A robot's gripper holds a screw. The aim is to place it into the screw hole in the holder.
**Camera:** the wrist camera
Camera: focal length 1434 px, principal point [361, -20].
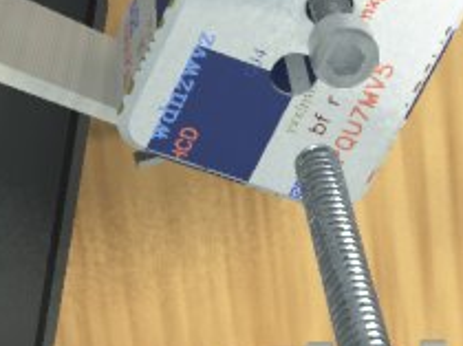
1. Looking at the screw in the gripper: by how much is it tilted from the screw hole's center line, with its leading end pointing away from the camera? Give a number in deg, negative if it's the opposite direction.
-6
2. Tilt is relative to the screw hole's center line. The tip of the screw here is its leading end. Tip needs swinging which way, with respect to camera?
Away from the camera.
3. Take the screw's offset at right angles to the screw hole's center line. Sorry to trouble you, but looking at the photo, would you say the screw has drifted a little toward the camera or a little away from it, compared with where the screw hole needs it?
toward
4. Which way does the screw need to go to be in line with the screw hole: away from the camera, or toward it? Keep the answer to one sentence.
It needs to go away from the camera.
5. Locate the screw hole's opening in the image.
[294, 74]
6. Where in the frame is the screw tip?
[316, 160]
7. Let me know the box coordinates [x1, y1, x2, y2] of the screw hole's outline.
[270, 52, 318, 95]
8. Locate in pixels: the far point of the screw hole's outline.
[299, 95]
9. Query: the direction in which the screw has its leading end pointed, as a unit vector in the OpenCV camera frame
[-0.18, -0.51, 0.84]
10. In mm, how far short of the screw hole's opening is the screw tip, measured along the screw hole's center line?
22.1 mm
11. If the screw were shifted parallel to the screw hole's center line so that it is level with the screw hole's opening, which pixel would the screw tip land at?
[294, 65]
